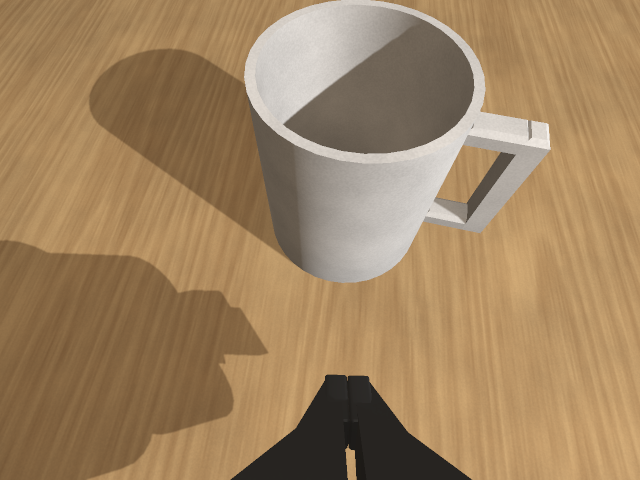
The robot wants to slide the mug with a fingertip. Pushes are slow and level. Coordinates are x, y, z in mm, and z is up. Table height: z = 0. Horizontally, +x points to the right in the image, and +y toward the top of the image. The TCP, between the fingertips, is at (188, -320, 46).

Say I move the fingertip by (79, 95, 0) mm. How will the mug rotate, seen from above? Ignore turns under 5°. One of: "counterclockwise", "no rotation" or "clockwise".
counterclockwise

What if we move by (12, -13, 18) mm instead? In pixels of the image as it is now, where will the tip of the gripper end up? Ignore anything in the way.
(399, 434)
